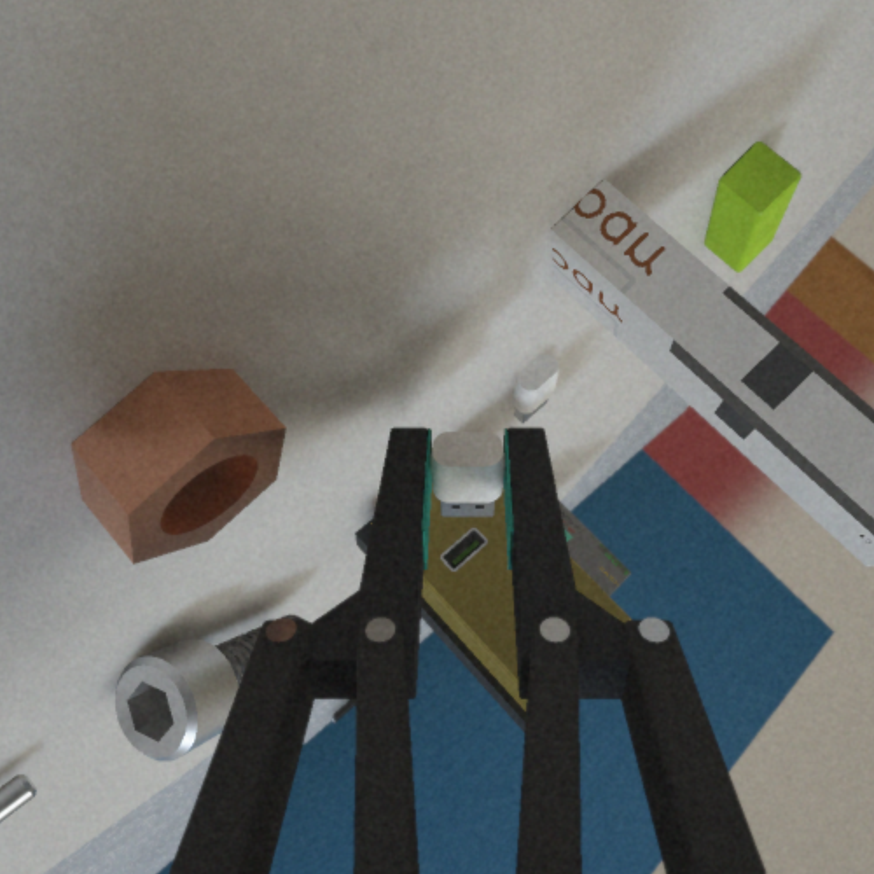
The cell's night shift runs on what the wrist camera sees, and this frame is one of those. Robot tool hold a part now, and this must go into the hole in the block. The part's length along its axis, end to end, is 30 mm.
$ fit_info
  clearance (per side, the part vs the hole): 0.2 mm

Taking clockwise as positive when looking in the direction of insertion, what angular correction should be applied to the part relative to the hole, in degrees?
-43°

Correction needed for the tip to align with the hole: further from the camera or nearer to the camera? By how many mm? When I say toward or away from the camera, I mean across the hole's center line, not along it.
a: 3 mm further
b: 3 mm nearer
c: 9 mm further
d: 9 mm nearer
a

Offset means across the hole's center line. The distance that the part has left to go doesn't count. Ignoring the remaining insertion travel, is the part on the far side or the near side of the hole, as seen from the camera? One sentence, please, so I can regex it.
It is on the near side.

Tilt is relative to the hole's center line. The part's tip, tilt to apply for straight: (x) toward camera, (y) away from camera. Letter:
y

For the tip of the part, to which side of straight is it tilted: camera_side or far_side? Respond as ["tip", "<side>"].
["tip", "camera_side"]
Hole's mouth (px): (464, 549)
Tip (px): (467, 507)
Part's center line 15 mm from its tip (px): (467, 480)
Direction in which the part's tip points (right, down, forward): [0.00, 0.44, 0.90]
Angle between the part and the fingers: 67°
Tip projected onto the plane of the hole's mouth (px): (454, 556)
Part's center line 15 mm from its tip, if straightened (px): (473, 484)
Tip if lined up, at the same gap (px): (479, 498)
